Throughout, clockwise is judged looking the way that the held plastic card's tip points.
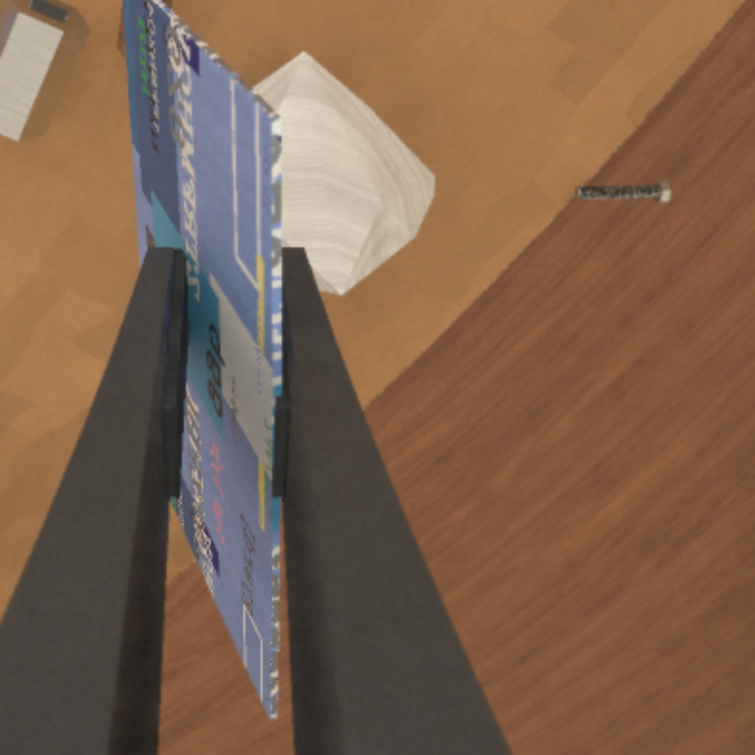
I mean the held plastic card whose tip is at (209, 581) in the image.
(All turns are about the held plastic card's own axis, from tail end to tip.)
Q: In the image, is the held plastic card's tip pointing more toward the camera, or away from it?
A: Away

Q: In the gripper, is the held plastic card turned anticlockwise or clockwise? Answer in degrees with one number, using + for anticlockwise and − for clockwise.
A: 19

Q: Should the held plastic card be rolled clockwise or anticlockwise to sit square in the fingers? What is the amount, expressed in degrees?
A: Clockwise, 19°
